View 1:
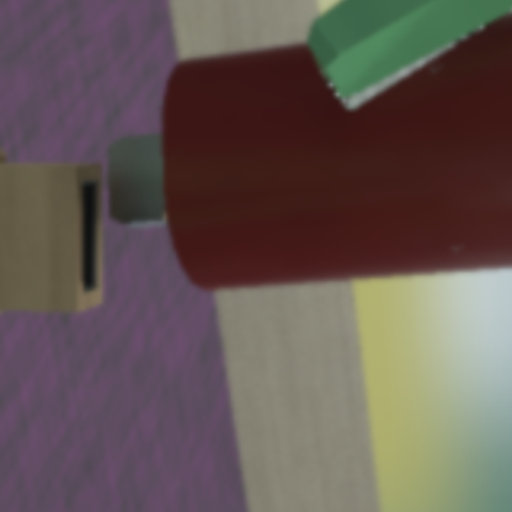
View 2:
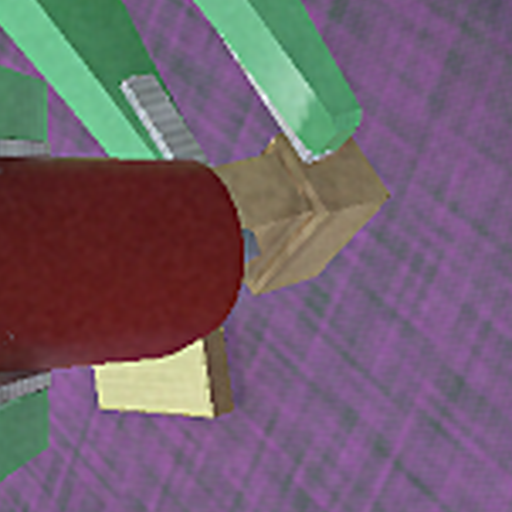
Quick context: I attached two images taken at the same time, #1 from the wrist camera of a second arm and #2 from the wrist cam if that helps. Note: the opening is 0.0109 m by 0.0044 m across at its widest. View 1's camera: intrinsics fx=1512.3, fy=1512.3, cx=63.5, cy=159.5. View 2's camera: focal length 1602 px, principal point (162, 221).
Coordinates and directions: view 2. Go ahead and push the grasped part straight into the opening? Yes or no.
No. Swing the grasped part's rear end 10 degrees toward the bottom of the picture and 3 degrees further from the camera, pivoting on its tip. Twist it 12 degrees anticlockwise, as seen from its rear end. Move the grasped part 3.6 mm toward the top of the picture and 7.3 mm further from the camera. Then push it straight in.
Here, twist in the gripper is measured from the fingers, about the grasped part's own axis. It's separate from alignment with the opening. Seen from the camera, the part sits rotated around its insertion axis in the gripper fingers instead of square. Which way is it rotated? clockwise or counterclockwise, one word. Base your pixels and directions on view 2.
counterclockwise
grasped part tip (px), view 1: (112, 184)
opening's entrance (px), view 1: (89, 235)
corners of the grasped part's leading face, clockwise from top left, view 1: (107, 147), (117, 151), (118, 220), (108, 217)
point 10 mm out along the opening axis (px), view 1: (181, 237)
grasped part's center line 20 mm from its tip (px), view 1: (285, 165)
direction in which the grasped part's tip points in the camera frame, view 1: [-0.88, 0.11, 0.46]
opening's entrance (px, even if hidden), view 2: (192, 237)
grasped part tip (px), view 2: (236, 256)
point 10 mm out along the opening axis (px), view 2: (128, 254)
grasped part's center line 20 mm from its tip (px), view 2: (99, 262)
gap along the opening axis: 0.7 mm
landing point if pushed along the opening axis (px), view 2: (240, 255)
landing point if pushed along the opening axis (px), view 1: (107, 184)
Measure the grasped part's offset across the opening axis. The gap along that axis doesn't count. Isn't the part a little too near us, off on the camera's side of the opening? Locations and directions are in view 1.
No
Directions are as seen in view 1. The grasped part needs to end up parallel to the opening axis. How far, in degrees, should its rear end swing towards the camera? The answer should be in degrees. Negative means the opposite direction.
-8
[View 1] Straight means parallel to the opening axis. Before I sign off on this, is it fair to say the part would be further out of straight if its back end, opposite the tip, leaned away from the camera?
No
